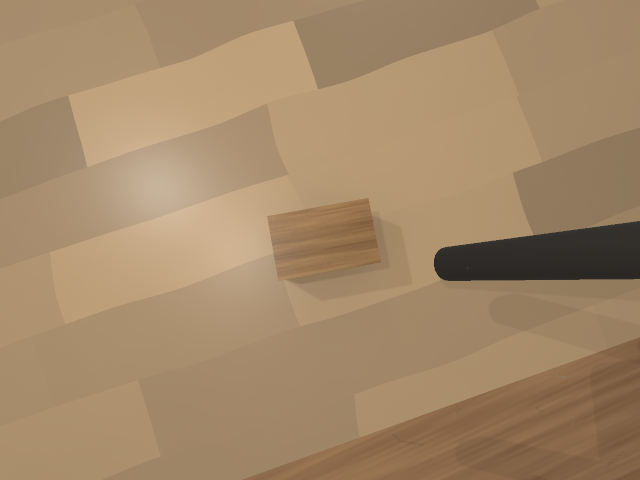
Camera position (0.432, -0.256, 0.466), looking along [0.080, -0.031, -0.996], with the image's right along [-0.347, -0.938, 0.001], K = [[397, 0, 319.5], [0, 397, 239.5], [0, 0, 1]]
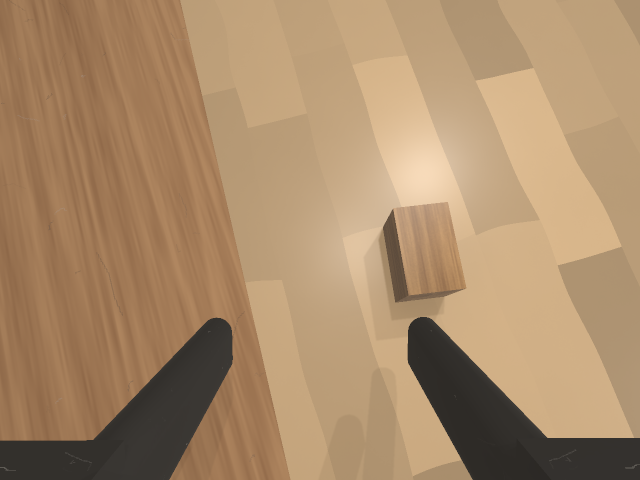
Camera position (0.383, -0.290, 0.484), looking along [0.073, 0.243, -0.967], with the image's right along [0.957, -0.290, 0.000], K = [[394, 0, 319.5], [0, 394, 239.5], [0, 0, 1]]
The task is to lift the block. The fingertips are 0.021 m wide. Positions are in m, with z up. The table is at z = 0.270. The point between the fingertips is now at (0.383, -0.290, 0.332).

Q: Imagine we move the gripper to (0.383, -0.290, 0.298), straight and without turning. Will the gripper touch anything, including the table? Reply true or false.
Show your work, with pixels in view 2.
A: Path of the gripper's tip: (320, 344) to (320, 344)
Height above the table: 0.062 m to 0.028 m
Nothing is in the way.
Answer: false

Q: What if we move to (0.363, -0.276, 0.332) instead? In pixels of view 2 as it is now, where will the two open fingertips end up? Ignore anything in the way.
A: (172, 323) and (344, 322)

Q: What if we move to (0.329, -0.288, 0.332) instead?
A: (89, 383) and (267, 382)

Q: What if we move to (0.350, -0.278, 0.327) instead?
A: (147, 339) and (314, 338)

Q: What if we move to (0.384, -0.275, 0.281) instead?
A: (250, 314) and (378, 314)
